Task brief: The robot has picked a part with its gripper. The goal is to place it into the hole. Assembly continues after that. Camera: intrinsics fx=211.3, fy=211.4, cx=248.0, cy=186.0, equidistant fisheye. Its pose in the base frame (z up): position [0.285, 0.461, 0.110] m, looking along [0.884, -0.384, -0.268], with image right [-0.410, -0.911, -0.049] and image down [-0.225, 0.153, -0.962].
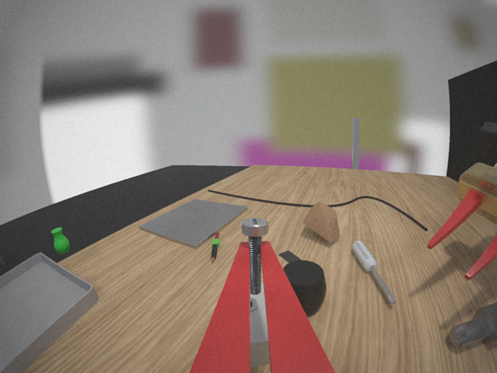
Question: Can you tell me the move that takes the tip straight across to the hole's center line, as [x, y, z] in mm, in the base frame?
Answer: [7.5, 3.6, 0.0]
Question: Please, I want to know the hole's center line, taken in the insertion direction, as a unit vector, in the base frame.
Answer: [0.00, 0.00, -1.00]
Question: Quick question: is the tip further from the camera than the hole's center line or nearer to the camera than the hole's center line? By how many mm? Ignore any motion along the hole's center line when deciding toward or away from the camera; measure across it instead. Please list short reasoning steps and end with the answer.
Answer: Tip at x=254, y=291, hole at x=246, y=304
Gap along the axis ≈ 17.7 mm
Pushed straight in, it lands at x=255, y=309
Its miss has a component of 5.7 px nearer to the camera
Scale that way ≈ 1.02 px/mm
Offset = 5.7 / 1.02 = 5.6 mm
Final answer: Nearer, 5.6 mm
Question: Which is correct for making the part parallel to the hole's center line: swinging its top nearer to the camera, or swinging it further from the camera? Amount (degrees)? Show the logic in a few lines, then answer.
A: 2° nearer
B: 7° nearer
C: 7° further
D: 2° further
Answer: If it were straight, the part would be seen about 46° from end-on
It's seen about 53° from end-on
Its top leans 53 - 46 = 7° further from the camera, so its tip points nearer to the camera
Final answer: B
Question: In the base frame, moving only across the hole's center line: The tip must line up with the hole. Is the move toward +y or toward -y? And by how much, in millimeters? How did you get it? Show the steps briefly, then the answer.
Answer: Move to the right ≈ -6.2 mm, along [-0.38, -0.93, 0.00]
Move further from the camera ≈ 5.6 mm, along [0.93, -0.38, 0.00]
y: -6.2 × -0.93 + 5.6 × -0.38 = 3.6 mm
Final answer: +y, 3.6 mm
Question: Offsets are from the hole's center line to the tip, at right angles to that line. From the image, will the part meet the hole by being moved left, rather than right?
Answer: Yes
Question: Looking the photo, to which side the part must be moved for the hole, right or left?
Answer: Left
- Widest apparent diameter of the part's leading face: 12 px
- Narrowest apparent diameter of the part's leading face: 7 px
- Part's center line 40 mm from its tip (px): x=254, y=234
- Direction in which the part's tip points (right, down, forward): [0.01, 0.99, 0.14]
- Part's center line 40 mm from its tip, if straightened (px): x=252, y=239
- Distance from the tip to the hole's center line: 8.3 mm
